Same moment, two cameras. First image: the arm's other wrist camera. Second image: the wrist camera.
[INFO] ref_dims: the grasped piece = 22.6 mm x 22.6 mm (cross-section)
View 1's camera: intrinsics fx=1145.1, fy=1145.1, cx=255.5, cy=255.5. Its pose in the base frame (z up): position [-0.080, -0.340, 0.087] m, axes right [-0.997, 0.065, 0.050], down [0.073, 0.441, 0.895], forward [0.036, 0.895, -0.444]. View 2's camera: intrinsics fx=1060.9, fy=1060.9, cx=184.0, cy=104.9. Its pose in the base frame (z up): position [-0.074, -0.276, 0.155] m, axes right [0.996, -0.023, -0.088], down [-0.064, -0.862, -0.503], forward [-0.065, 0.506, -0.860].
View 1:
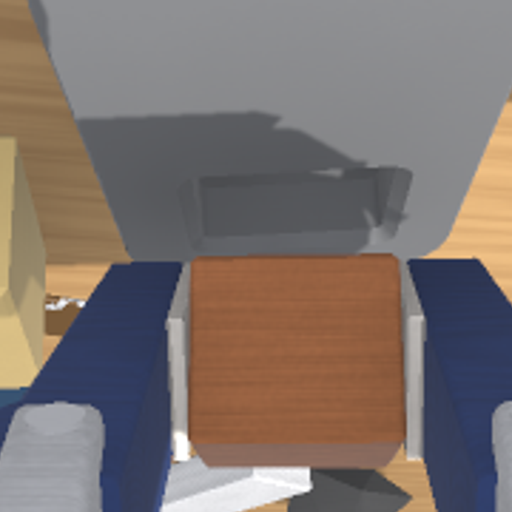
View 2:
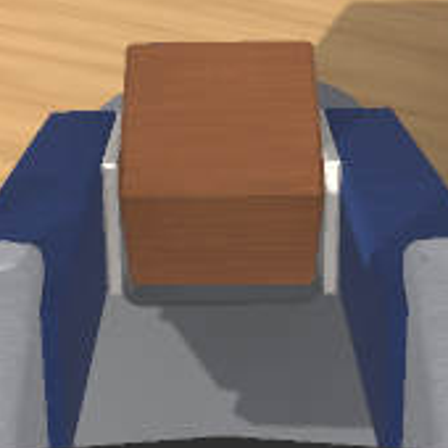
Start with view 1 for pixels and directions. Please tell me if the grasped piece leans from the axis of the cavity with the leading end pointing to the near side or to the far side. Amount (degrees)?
Near side, 1.0°

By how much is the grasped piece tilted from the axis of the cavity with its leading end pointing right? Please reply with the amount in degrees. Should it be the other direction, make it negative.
+3.0

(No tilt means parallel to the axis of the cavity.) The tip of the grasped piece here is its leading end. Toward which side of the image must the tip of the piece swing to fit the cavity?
Left

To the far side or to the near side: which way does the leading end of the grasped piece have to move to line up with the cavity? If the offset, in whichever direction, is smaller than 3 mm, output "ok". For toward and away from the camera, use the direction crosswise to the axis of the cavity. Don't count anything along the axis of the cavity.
Far side

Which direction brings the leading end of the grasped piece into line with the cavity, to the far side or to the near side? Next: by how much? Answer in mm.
Far side, 5.5 mm
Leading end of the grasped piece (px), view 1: (294, 281)
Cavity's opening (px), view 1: (294, 213)
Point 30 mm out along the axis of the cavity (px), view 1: (310, 456)
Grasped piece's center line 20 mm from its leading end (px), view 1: (297, 454)
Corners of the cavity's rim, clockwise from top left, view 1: (190, 183), (400, 171), (382, 239), (203, 249)
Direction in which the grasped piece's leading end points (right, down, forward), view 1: [0.00, -0.96, 0.29]
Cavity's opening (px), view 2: (221, 217)
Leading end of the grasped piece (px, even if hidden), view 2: (221, 210)
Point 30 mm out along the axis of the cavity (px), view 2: (206, 80)
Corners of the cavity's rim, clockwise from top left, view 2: (141, 150), (304, 145), (311, 292), (131, 295)
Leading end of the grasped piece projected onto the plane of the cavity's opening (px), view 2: (225, 251)
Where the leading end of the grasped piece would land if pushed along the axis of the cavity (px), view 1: (289, 198)

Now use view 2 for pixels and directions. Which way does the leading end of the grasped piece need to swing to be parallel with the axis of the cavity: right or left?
Right

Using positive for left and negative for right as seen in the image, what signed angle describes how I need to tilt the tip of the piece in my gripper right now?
-3.0°
